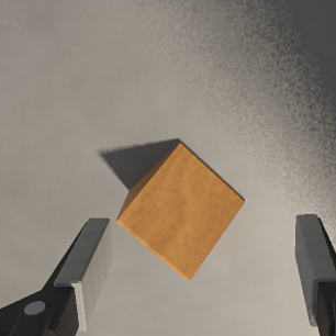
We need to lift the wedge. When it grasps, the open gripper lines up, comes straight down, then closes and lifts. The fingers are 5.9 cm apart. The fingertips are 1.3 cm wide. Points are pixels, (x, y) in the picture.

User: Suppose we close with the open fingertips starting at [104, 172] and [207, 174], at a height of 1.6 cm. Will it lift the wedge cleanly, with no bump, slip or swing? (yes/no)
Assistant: no
